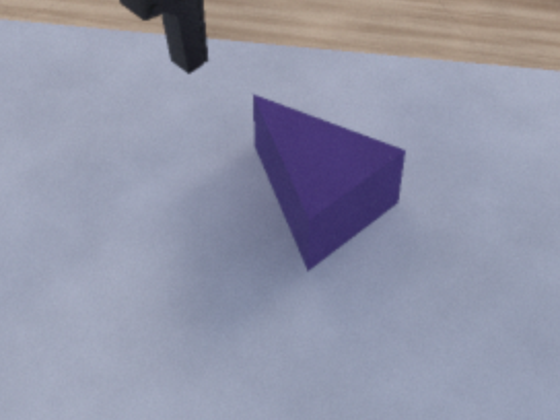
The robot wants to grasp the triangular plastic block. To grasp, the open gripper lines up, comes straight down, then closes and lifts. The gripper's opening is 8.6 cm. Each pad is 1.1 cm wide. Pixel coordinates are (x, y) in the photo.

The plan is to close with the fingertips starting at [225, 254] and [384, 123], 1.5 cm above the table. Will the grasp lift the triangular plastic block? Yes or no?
Yes
